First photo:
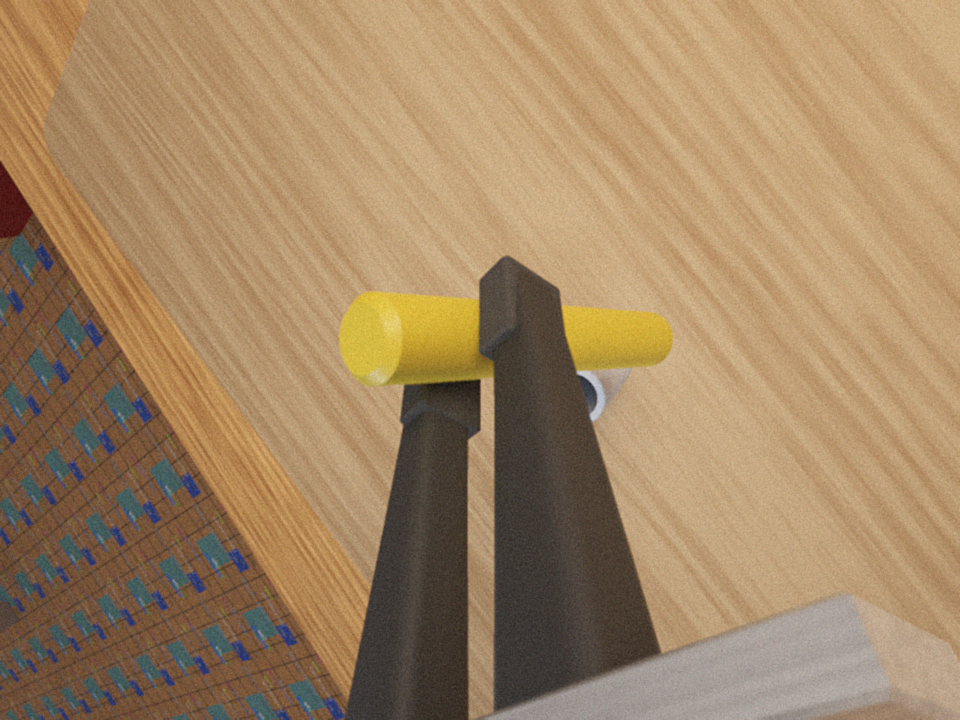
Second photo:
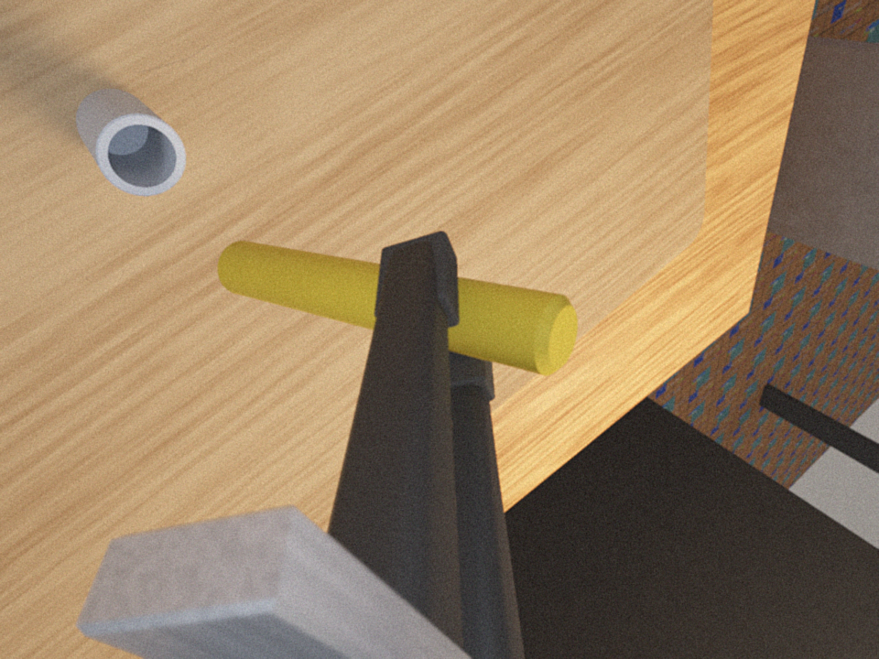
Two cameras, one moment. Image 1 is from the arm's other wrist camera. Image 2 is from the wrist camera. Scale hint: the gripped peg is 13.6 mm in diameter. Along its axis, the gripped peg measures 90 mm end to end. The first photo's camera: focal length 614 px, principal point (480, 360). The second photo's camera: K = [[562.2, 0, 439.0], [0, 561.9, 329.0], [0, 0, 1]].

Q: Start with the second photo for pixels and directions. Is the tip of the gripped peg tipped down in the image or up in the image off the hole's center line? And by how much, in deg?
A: 10 degrees down

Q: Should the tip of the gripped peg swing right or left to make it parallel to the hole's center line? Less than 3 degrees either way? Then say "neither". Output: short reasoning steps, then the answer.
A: Tip at (238, 266)
50 mm back along its center line: (382, 298)
If it were straight, that would be at (322, 366)
The difference has a component of 75.0 px right
At about 4.78 px/mm, that's 75.0 / 4.78 = 15.7 mm
Its back end leans asin(15.7 / 50) = 18° that way, so its tip points left
=> right

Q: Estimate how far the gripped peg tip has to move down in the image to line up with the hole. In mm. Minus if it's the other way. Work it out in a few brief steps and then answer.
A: Tip at (238, 266), hole at (143, 156)
Gap along the axis ≈ 8.4 mm
Pushed straight in, it lands at (227, 254)
Its miss has a component of 112.9 px down in the image
Scale that way ≈ 4.0 px/mm
Offset = 112.9 / 4.0 = 28.2 mm
=> -28.2
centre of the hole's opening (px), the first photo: (574, 396)
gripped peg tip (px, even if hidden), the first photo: (649, 339)
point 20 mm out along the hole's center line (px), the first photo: (550, 422)
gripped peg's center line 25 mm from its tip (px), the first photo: (598, 339)
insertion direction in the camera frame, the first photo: [0.44, -0.30, 0.84]
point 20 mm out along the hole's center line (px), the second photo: (164, 181)
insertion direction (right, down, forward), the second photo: [-0.57, -0.46, 0.68]
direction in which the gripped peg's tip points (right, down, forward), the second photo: [-0.79, -0.19, 0.58]
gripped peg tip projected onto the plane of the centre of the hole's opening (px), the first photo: (656, 330)

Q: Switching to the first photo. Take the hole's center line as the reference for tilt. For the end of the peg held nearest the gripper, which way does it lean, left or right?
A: left

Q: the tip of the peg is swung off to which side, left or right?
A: right
